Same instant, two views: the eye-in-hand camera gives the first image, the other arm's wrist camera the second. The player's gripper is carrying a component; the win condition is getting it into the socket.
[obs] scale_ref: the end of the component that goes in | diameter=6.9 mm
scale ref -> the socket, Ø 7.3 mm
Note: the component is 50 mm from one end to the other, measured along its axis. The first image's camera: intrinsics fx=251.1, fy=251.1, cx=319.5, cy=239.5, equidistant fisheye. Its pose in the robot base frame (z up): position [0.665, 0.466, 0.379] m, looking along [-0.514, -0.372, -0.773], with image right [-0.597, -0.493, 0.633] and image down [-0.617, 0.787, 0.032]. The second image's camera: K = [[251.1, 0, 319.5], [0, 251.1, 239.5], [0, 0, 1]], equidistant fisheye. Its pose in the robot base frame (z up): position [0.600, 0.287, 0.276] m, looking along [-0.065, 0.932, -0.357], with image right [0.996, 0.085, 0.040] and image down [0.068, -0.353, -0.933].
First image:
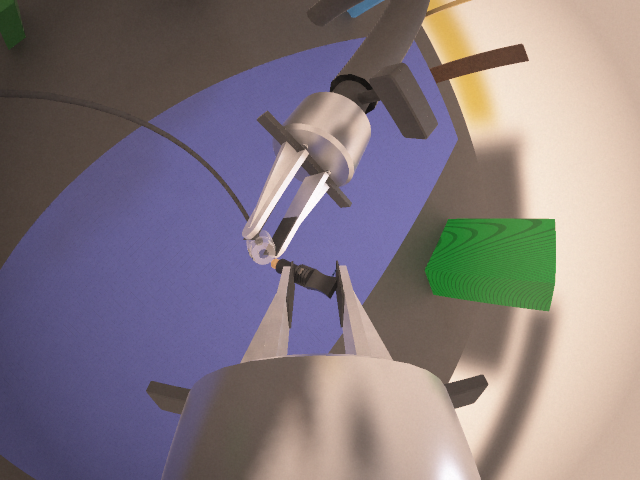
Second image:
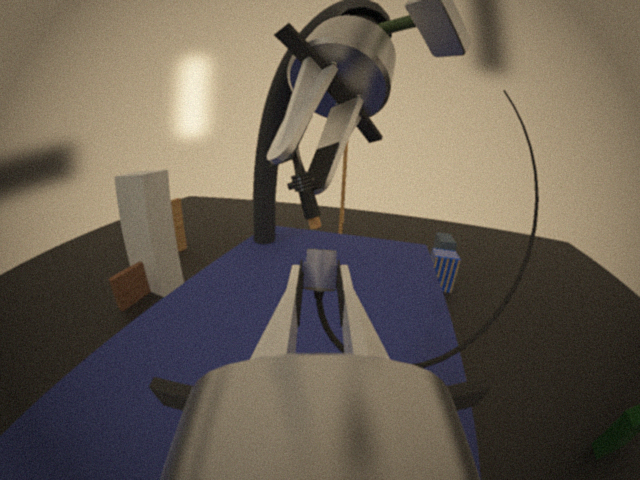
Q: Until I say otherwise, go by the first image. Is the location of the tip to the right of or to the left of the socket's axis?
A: right
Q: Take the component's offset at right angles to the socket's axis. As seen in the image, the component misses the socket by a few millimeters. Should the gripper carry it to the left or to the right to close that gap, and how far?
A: To the left, 4.7 mm
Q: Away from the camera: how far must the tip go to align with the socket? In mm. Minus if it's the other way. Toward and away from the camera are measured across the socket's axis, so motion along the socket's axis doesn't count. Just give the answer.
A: -2.8
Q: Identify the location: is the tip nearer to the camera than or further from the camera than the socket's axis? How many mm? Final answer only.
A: 2.8 mm further
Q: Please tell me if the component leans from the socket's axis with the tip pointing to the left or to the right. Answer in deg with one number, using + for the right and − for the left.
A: -30
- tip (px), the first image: [274, 263]
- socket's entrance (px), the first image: [263, 254]
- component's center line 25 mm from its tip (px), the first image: [301, 274]
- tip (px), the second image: [315, 227]
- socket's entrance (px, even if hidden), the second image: [322, 250]
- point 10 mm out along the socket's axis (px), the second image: [323, 233]
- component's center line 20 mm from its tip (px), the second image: [306, 195]
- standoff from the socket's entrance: 13.5 mm
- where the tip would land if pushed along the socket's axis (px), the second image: [314, 249]
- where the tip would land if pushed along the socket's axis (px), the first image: [270, 254]
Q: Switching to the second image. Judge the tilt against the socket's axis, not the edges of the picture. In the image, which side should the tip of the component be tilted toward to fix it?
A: Left
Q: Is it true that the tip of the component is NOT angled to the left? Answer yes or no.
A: yes
